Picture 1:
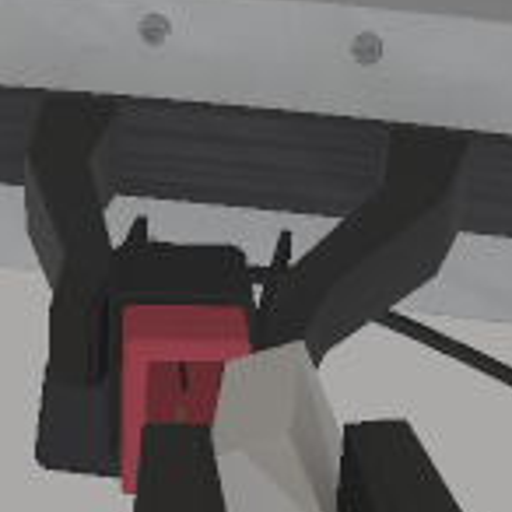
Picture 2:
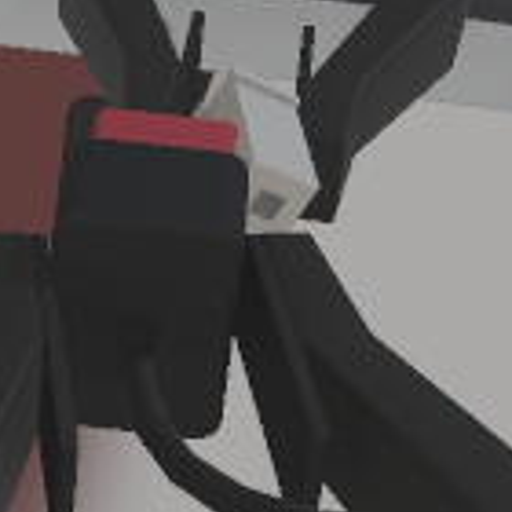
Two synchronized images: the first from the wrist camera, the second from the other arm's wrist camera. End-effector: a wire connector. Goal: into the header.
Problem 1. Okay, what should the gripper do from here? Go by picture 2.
Tilt the wire connector's back end 9.7° to the right and 2.7° away from the viewer, pivoting on its leading end. Roll it 24.5° clockwise, as seen from its back end. Move the wire connector 0.010 m to the left and 0.009 m toward the viewer. Then guide it straight in.
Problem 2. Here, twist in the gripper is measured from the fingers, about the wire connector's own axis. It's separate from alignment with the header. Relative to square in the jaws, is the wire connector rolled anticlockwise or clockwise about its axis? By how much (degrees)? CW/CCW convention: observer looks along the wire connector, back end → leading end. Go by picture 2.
24.8° anticlockwise
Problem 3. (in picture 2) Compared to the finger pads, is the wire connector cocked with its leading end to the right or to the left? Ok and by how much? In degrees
12.3° right
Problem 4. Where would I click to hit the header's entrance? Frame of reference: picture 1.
(184, 421)
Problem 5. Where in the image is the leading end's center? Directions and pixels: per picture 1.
(289, 408)
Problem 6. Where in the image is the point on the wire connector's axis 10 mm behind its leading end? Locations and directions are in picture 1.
(282, 460)
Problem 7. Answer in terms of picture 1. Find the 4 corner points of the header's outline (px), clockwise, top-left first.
(147, 361), (227, 362), (220, 478), (143, 478)
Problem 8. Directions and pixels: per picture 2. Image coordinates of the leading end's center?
(252, 225)
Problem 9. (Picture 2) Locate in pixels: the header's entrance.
(160, 201)
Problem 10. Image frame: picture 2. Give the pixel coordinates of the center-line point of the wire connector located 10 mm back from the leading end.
(241, 177)
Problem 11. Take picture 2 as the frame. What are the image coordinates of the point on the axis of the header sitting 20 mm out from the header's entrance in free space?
(173, 113)
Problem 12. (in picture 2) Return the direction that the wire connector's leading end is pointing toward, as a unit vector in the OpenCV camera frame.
[0.00, 0.57, -0.82]
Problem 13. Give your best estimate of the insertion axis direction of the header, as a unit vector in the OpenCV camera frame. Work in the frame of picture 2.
[-0.17, 0.52, -0.83]
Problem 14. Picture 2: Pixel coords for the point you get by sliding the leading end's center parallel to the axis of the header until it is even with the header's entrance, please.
(248, 285)
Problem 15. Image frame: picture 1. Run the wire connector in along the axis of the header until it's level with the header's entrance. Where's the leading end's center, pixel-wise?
(278, 353)
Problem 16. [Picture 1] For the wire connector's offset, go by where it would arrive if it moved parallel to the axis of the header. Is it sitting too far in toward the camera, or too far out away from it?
Too far in toward the camera
